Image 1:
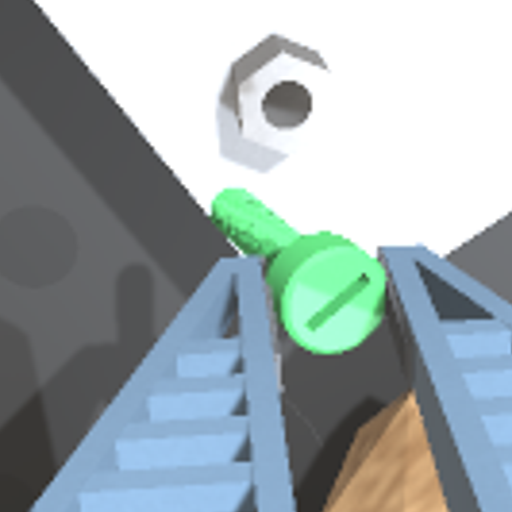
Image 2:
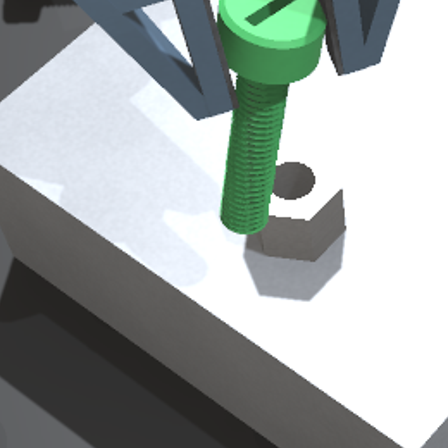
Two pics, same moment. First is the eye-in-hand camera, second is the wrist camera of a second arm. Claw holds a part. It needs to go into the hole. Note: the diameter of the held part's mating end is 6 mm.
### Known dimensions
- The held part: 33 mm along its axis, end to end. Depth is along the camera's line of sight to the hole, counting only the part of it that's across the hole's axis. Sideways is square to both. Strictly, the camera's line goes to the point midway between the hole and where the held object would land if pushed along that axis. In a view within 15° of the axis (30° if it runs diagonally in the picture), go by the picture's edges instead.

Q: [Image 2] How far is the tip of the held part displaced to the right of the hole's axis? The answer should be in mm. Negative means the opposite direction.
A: -6.8
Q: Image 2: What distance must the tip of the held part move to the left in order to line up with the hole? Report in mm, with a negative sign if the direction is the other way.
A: -6.8
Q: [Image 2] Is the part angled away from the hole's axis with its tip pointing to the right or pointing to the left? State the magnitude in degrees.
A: left, 13°
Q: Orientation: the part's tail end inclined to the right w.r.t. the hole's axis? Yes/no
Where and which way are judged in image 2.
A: yes
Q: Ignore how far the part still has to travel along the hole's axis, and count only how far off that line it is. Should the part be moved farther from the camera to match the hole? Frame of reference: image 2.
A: Yes
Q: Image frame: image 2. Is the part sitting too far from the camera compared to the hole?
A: No
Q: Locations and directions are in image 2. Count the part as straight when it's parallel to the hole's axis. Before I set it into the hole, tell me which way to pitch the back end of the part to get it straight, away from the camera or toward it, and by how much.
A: Toward the camera by 5°
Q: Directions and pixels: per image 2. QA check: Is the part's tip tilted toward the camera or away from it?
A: The tip is tilted 5° toward the camera.
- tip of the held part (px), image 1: x=231, y=208
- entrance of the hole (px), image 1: x=287, y=105
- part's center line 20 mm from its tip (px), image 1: x=290, y=260
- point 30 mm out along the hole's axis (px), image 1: x=326, y=188
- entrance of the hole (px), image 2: x=291, y=180
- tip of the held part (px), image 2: x=243, y=217
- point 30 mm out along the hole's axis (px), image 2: x=268, y=20
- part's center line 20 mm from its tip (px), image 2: x=260, y=98
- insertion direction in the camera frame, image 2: [-0.03, 0.47, 0.88]
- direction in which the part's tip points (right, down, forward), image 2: [-0.23, 0.56, 0.80]
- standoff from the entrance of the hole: 8.4 mm
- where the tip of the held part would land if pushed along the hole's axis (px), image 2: x=250, y=256
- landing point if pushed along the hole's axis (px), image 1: x=225, y=185
